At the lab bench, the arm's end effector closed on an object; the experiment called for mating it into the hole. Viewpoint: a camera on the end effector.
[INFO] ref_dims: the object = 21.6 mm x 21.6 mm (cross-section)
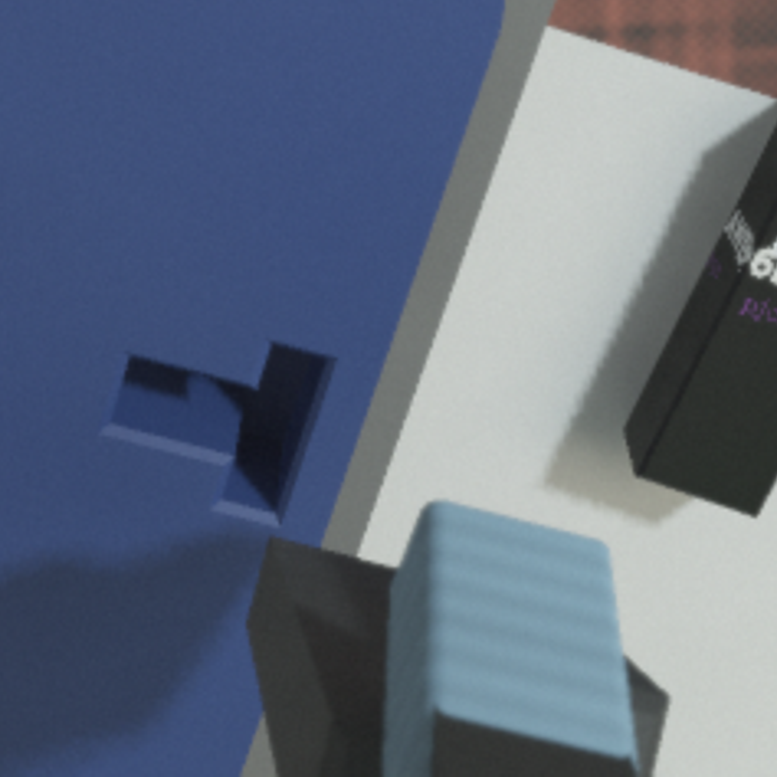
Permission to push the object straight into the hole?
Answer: No. Tilt the object's rear end 5 degrees left and 27 degrees to the far side, pivoting on its tip. Move the object 18.2 mm left and 4.1 mm to the near side. Then push it straight in.
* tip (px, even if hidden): x=356, y=601
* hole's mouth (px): x=209, y=418
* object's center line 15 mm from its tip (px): x=373, y=634
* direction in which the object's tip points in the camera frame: [-0.15, 0.14, 0.98]
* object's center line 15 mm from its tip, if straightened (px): x=353, y=703
